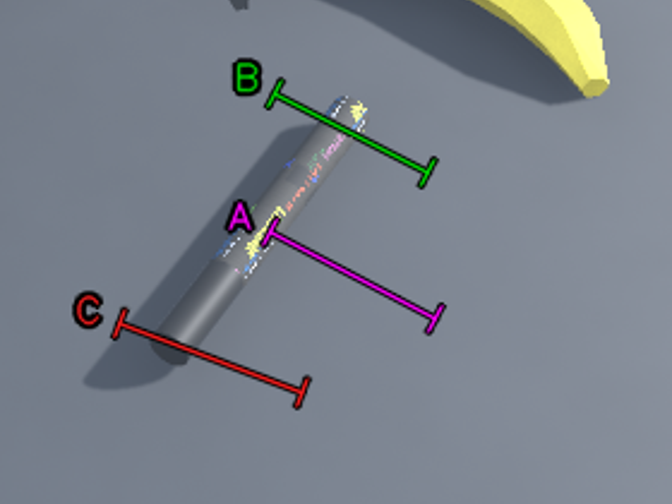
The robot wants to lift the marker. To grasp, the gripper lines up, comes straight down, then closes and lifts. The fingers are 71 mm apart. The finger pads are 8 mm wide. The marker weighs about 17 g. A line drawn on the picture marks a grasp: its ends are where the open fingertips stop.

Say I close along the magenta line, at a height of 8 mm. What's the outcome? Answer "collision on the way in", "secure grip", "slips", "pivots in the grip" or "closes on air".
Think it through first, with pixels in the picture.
Open fingertips: [270, 232] and [435, 318]
Way in: a finger hits the marker at [260, 218].
Answer: collision on the way in
